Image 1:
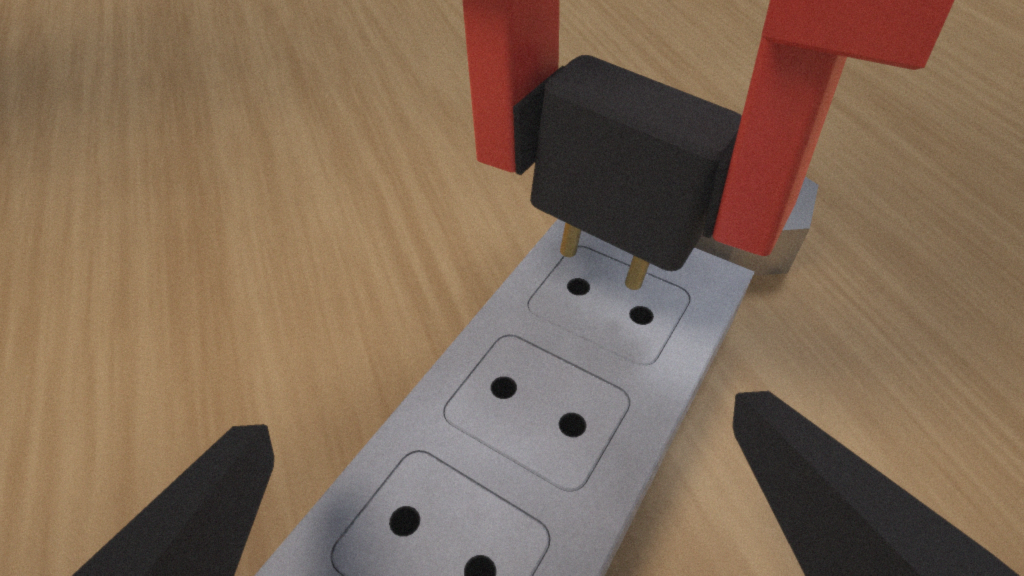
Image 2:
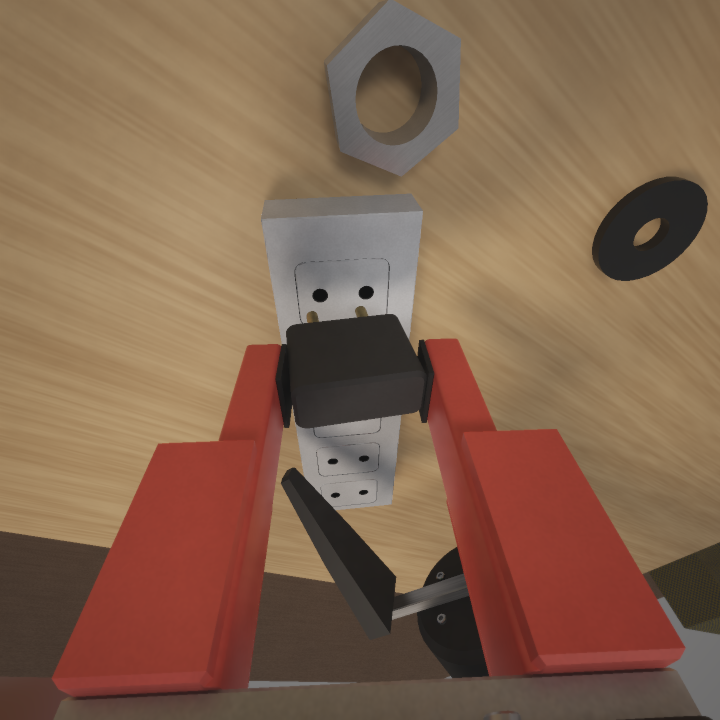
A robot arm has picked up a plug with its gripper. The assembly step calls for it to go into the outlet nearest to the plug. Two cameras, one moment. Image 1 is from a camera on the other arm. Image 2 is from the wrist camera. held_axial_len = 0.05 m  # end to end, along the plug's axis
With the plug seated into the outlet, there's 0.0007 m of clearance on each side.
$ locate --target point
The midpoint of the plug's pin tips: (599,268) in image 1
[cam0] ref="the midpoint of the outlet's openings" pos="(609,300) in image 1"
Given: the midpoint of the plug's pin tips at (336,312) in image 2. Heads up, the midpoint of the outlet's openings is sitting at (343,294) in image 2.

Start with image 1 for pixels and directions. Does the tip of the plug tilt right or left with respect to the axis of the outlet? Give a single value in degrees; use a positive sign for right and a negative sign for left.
-5

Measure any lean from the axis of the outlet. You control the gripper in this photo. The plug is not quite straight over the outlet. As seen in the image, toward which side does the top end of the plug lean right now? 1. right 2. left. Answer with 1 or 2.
1

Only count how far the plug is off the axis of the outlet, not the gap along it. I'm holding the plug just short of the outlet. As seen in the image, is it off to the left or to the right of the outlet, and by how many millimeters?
To the left, 3.9 mm

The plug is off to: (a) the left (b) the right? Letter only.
a

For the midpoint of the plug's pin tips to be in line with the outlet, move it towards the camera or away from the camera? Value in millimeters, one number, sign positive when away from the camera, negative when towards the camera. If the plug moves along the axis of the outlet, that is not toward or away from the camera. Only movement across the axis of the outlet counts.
-0.3
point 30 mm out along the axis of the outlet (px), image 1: (624,219)
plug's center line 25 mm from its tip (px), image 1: (619,195)
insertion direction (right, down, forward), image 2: [-0.10, -0.65, 0.75]
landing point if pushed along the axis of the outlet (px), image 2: (334,296)
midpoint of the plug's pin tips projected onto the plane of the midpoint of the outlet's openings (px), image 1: (595,297)

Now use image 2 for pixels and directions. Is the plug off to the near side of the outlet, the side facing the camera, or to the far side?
far

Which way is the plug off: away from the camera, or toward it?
away
